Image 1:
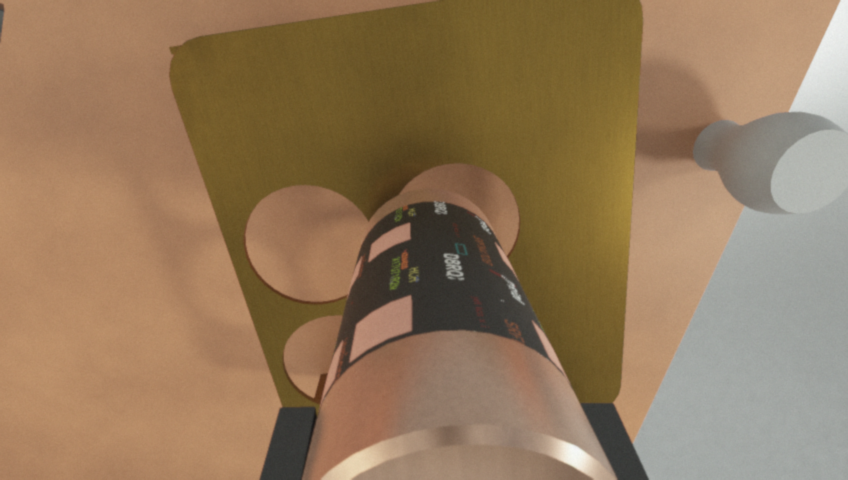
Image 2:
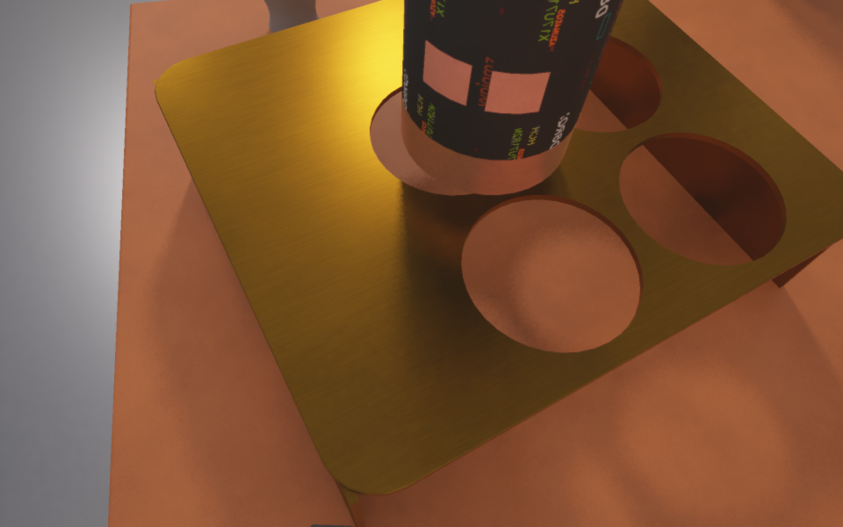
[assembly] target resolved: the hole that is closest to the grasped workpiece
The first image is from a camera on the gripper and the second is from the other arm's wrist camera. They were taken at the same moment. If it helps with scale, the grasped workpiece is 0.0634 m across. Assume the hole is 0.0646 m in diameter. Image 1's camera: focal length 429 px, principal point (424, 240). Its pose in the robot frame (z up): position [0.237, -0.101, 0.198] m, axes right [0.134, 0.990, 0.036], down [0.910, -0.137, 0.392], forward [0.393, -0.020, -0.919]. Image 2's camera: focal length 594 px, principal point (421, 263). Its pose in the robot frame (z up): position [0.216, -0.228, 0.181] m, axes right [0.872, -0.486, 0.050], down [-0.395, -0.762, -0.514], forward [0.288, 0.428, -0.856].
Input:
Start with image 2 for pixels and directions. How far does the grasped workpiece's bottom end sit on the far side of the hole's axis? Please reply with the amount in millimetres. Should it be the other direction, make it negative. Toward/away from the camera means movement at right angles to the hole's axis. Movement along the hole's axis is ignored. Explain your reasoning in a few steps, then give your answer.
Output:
Image 2: leading end at (483, 132), hole at (449, 131)
Image 1: leading end at (428, 251), hole at (455, 228)
Let g be the gap along the axis, d the offset away from image 2's camera, and s the offset to the right in image 2
s ≈ 13.3 mm
In image 2 it looks 1.5 mm out along the axis: 0.69 g + 0.72 d - 0.03 s = 1.5
In image 1 it looks -15.0 mm across the axis (right is positive): 0.69 d - 0.73 s = -15.0
Solving: g = 10.8 mm, d = -7.7 mm
So: -7.7
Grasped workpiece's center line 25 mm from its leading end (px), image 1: (431, 276)
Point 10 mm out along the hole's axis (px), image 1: (457, 236)
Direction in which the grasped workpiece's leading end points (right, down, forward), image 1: [-0.04, -0.39, 0.92]
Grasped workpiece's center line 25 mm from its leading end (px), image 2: (493, 81)
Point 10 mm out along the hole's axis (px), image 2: (451, 113)
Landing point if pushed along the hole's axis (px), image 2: (479, 151)
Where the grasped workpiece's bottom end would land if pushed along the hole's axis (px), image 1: (427, 242)
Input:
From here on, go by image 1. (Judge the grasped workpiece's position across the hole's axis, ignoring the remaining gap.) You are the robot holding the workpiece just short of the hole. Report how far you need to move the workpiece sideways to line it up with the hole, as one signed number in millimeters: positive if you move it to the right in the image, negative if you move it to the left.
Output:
+14.7 mm
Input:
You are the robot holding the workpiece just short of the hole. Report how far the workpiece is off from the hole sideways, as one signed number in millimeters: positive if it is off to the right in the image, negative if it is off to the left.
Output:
-14.7 mm
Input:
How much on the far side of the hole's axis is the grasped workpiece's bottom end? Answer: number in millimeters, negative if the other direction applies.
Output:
4.8
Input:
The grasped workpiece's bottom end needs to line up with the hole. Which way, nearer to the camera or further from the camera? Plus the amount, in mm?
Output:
Nearer, 4.8 mm
